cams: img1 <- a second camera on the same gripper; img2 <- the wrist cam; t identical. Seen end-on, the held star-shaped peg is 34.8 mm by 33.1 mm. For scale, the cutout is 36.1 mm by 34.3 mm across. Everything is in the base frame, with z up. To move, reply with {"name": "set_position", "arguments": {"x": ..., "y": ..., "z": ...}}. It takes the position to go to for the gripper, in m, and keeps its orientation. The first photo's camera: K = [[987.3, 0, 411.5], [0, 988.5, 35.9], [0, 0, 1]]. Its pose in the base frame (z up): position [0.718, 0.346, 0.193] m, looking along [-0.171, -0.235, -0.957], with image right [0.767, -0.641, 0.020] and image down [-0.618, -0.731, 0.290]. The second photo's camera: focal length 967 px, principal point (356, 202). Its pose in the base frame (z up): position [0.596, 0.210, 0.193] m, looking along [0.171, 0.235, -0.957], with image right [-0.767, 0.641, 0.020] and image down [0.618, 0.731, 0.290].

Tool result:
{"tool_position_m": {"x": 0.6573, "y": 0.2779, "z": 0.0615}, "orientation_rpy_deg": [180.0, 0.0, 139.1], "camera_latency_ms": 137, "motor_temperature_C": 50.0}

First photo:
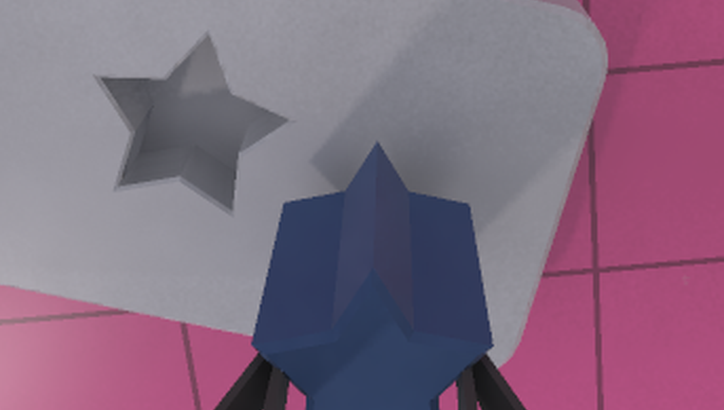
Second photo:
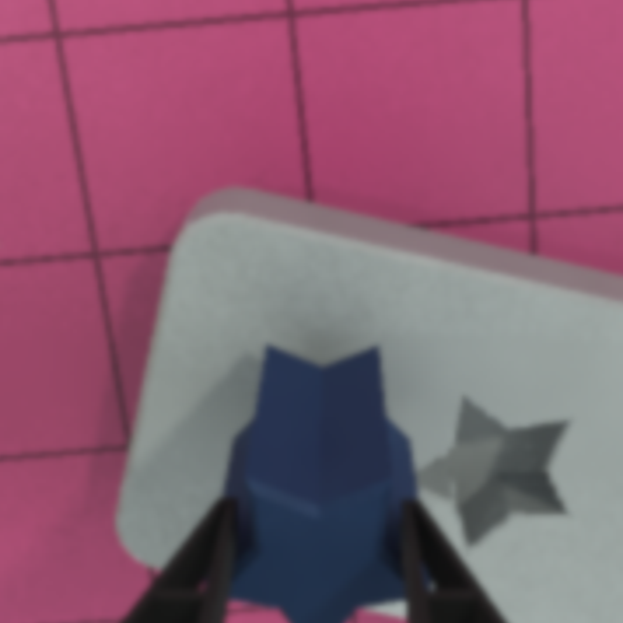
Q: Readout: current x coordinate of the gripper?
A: 0.6573 m
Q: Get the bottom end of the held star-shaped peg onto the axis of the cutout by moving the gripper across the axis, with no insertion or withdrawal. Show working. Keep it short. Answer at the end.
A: Now at {"x": 0.6573, "y": 0.2779, "z": 0.0615}
Move by {"x": -0.0153, "y": 0.0366, "z": 0.0000}
x: 0.6573 - 0.0153 = 0.6420
y: 0.2779 + 0.0366 = 0.3145
z: 0.0615 + 0.0000 = 0.0615
Answer: {"name": "set_position", "arguments": {"x": 0.6420, "y": 0.3145, "z": 0.0615}}
